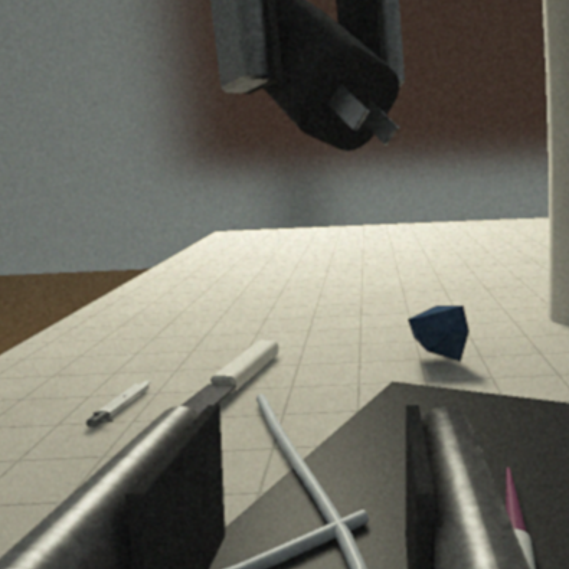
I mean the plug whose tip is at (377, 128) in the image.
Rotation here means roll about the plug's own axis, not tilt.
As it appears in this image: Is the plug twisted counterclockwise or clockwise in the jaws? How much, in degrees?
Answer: Clockwise, 23 degrees

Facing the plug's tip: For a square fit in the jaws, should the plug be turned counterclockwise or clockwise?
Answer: Counterclockwise

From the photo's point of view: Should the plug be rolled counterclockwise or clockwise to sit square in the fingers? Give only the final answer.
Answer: Counterclockwise

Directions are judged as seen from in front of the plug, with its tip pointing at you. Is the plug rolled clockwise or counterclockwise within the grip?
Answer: Clockwise
